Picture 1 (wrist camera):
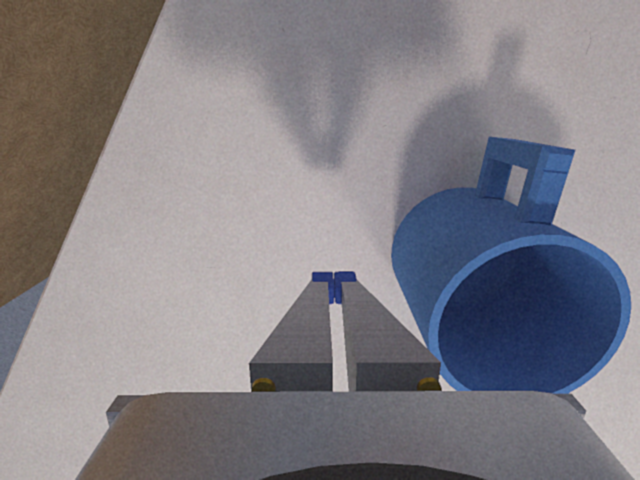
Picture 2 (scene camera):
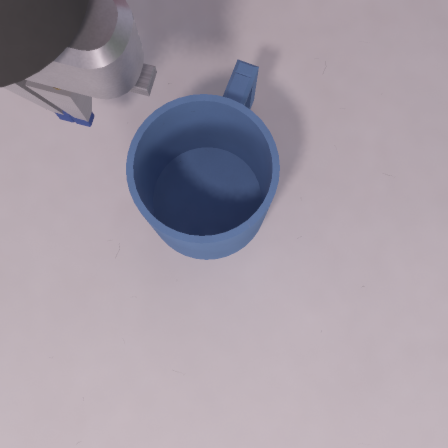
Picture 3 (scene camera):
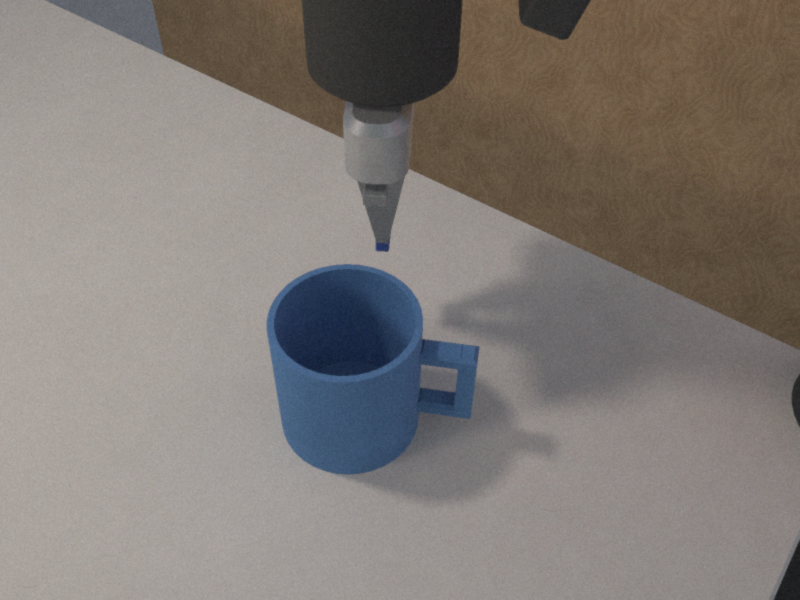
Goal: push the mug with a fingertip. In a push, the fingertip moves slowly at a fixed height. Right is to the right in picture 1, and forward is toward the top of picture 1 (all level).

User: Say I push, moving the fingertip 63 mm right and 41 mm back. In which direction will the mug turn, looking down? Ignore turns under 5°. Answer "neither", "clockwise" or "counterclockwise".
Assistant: counterclockwise

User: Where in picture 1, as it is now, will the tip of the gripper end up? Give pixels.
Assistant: (476, 362)

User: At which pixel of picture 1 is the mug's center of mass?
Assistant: (482, 265)
